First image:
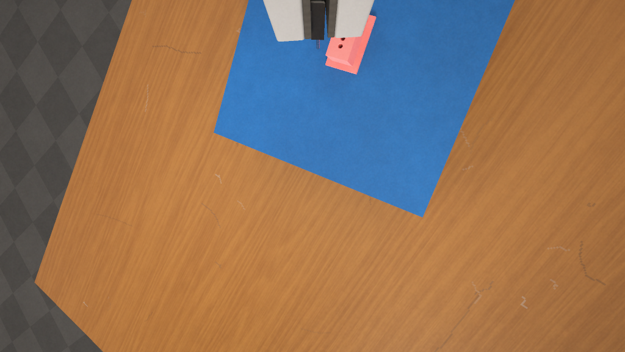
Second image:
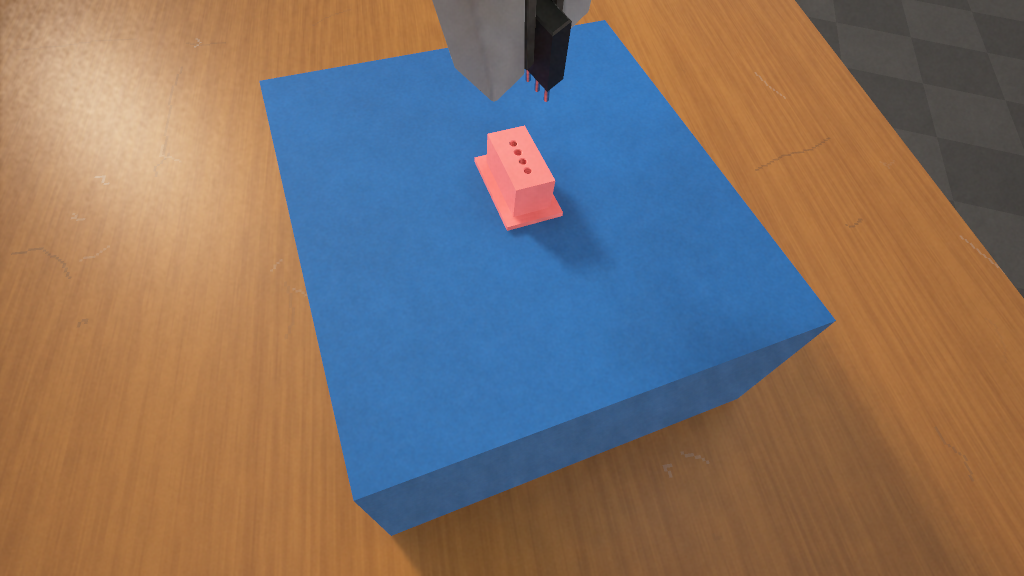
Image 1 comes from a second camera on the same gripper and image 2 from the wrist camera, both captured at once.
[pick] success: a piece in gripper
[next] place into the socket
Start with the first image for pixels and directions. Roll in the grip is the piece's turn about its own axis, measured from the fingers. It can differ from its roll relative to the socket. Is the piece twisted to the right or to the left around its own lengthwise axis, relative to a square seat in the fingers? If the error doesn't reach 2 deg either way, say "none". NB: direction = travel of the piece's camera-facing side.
Left
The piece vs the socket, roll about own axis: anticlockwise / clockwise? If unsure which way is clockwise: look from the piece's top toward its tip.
Anticlockwise
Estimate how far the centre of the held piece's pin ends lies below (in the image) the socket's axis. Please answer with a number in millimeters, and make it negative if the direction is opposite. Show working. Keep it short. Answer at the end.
Tip at [318, 35], socket at [344, 34]
Gap along the axis ≈ 12.1 mm
Pushed straight in, it lands at [329, 47]
Its miss has a component of 11.5 px toward the bottom of the picture
Scale that way ≈ 3.12 px/mm
Offset = 11.5 / 3.12 = 3.7 mm
=> 3.7
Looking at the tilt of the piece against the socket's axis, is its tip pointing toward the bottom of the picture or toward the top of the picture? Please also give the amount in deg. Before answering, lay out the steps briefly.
Tip at [318, 35]
10 mm back along its center line: [318, 14]
If it were straight, that would be at [306, 24]
The difference has a component of 9.4 px toward the top of the picture
At about 3.86 px/mm, that's 9.4 / 3.86 = 2.4 mm
Its top leans asin(2.4 / 10) = 14° that way, so its tip points toward the bottom of the picture
=> 14 deg down
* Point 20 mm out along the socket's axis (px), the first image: [326, 10]
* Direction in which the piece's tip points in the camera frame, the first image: [0.02, 0.15, 0.99]
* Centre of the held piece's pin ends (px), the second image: [532, 84]
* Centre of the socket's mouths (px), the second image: [520, 156]
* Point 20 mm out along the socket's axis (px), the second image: [530, 67]
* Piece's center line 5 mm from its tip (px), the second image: [533, 69]
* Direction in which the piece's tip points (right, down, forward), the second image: [0.02, 0.15, 0.99]
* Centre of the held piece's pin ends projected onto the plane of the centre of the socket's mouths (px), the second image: [526, 135]
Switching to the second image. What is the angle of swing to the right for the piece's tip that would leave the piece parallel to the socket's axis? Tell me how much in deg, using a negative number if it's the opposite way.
-2
